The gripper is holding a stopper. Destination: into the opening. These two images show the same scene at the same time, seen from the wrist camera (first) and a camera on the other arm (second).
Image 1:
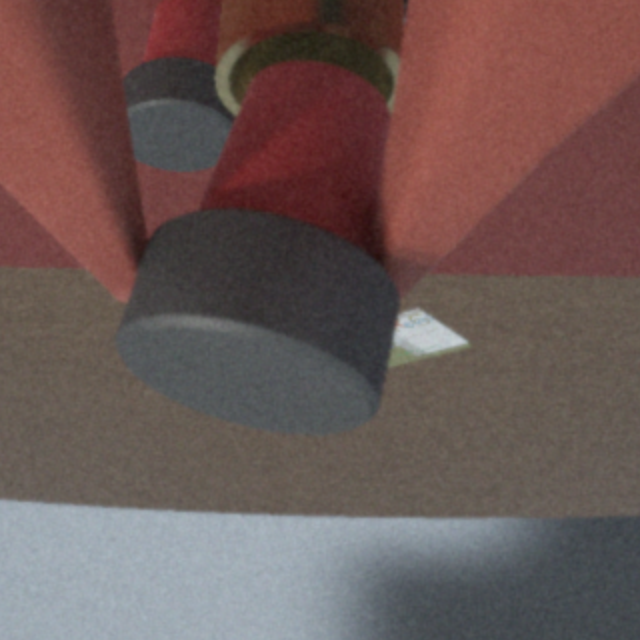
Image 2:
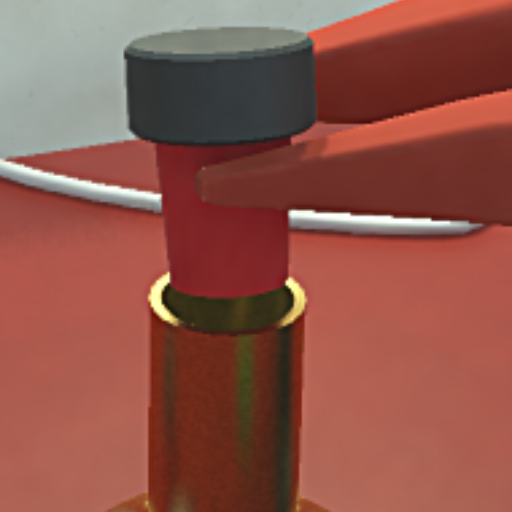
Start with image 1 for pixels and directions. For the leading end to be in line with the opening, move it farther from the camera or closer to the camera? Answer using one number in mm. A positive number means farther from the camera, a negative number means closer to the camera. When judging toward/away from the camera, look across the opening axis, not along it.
-0.3
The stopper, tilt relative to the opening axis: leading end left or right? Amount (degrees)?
Right, 11 degrees
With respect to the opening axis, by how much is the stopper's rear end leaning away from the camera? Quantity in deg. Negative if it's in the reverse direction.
-1
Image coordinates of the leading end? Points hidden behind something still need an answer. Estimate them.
[319, 109]
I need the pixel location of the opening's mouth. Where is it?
[311, 85]
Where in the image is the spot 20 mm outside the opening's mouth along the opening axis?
[308, 199]
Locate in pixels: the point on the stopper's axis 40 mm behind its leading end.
[252, 355]
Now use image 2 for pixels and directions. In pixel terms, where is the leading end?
[229, 279]
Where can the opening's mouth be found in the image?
[227, 297]
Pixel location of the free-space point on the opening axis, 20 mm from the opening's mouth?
[230, 196]
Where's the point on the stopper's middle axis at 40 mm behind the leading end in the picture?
[219, 63]
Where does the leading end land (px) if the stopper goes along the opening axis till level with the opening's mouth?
[229, 300]
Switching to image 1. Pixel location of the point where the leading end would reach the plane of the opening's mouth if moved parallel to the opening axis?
[319, 86]
